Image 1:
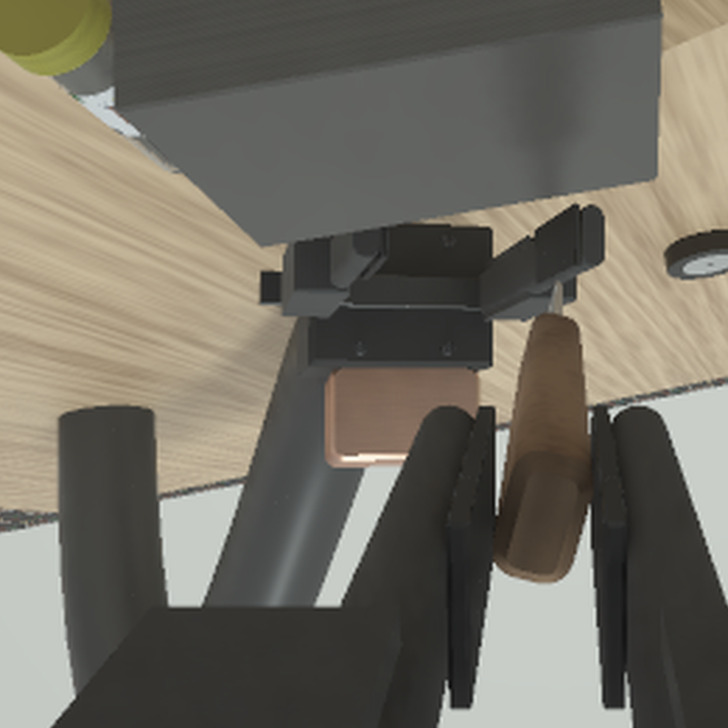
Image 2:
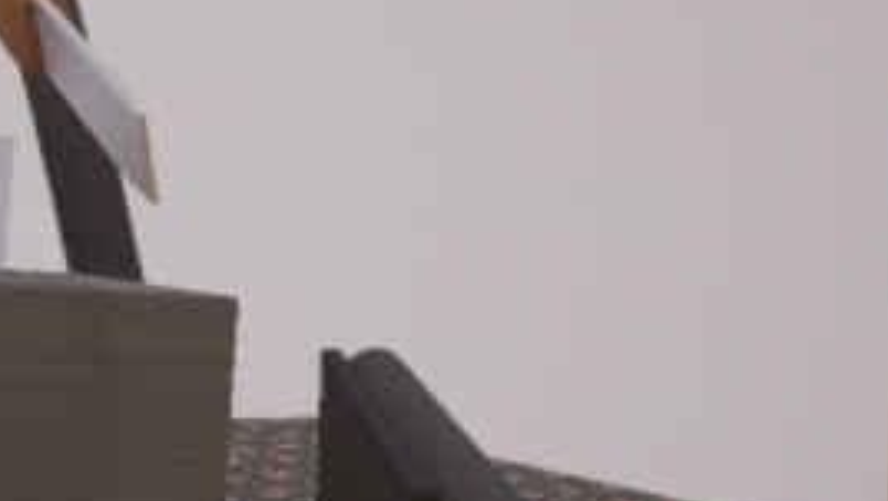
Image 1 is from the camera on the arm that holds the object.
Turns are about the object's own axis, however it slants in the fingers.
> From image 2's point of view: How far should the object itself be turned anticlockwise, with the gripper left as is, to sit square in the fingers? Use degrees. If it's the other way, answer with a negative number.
-15

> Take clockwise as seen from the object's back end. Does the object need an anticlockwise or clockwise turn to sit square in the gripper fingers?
Anticlockwise

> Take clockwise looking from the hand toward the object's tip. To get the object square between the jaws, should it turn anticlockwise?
Yes

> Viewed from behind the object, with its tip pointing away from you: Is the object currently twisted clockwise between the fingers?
Yes
